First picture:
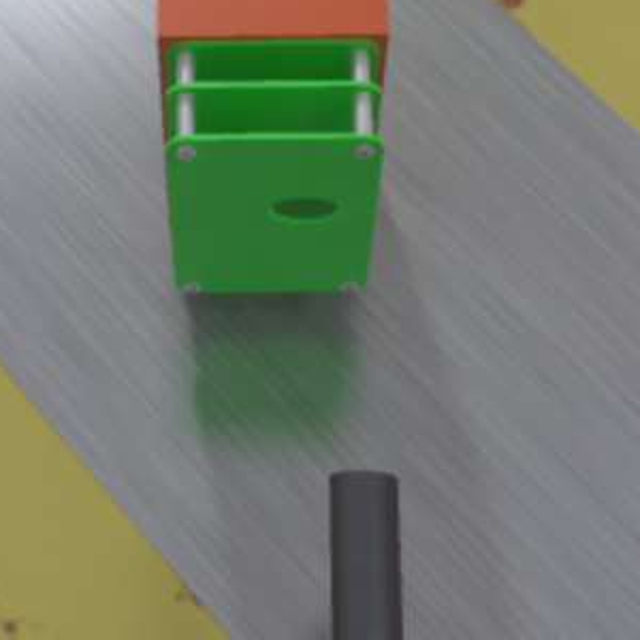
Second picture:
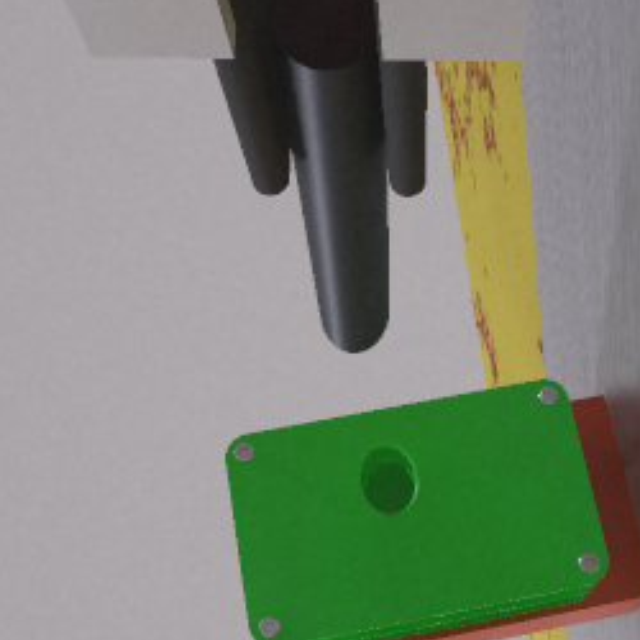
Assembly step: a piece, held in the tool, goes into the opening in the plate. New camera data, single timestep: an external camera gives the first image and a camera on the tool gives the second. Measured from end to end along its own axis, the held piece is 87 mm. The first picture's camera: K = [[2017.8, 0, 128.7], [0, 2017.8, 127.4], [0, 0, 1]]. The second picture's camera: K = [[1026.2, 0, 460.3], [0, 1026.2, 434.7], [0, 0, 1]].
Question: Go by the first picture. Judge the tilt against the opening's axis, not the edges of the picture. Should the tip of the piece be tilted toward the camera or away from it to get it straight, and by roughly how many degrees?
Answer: Away from the camera, 2°
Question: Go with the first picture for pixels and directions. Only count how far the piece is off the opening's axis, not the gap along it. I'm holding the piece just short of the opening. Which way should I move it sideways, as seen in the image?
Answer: Left.
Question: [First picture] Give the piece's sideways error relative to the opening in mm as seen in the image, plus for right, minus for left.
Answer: +13.2 mm
